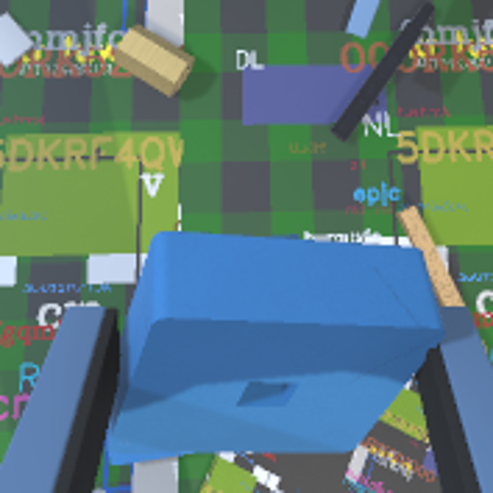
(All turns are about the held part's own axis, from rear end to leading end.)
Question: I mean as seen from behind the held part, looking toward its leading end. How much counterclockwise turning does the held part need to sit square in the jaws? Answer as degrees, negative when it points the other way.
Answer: 16
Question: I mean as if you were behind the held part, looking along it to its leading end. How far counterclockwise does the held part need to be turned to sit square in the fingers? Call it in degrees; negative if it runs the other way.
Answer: 16
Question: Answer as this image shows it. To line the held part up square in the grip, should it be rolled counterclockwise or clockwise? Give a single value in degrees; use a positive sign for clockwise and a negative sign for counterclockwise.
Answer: -16
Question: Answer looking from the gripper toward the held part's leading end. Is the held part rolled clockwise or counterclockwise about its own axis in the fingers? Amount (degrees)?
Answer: Clockwise, 16 deg
